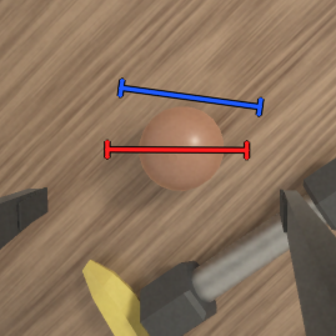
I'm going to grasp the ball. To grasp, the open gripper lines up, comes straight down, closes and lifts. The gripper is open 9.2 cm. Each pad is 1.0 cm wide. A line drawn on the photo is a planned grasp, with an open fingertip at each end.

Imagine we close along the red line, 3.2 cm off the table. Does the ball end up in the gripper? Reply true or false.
true
